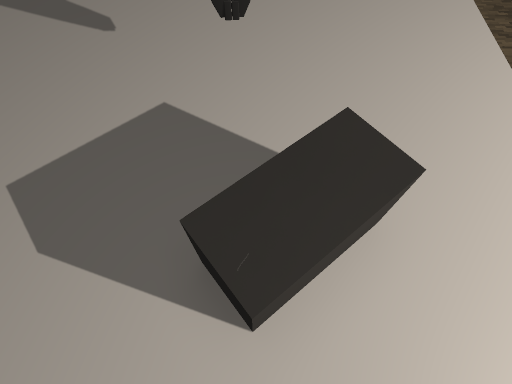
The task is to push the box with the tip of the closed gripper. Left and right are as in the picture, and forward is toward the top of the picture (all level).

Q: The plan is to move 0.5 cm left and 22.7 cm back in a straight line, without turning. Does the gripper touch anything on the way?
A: Yes.
